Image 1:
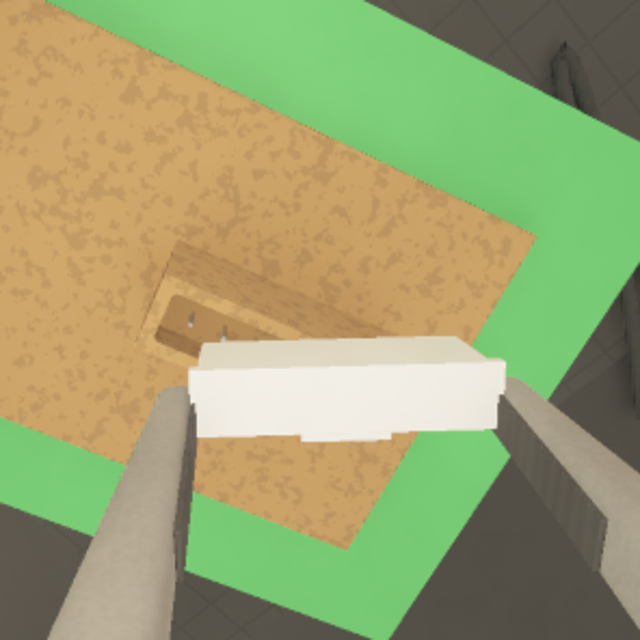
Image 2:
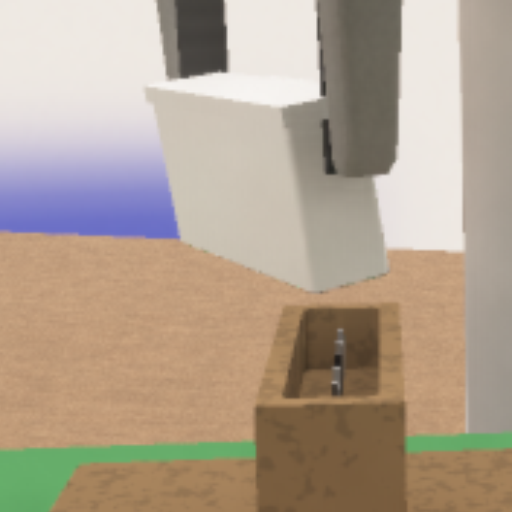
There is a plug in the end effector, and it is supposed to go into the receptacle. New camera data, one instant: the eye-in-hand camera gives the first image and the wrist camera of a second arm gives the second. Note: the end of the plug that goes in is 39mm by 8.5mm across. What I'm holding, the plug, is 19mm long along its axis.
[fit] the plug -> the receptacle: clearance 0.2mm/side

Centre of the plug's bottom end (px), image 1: [329, 365]
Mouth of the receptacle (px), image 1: [273, 363]
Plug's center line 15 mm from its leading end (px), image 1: [343, 392]
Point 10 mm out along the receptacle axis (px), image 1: [275, 388]
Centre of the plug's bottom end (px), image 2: [277, 257]
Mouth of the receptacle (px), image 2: [336, 347]
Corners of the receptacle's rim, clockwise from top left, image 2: [302, 308], [379, 307], [379, 396], [281, 398]
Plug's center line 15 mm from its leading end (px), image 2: [251, 120]
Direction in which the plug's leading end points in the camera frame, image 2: [0.12, 0.96, 0.25]
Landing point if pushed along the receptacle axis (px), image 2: [279, 335]
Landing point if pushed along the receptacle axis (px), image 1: [324, 345]
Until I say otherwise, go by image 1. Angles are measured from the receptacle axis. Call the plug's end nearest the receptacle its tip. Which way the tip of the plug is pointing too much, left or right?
It points too much to the left.
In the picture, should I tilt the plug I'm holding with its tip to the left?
No
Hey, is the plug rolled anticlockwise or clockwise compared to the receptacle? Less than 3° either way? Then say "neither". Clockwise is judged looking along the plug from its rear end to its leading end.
Anticlockwise
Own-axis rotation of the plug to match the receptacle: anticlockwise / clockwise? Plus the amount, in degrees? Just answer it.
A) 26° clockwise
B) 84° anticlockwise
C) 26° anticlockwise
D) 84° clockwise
A
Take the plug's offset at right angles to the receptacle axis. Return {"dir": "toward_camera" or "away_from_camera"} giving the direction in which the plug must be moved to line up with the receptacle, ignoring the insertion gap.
{"dir": "away_from_camera"}
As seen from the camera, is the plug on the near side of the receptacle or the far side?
near
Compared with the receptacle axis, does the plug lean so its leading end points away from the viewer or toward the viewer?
Away
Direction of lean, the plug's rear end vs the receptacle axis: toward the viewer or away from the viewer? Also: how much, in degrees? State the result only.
Toward, 9°
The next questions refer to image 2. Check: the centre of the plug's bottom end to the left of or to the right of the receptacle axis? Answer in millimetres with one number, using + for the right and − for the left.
-6.0
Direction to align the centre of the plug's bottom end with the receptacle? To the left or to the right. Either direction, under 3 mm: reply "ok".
Right
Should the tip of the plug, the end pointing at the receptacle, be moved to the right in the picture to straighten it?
No
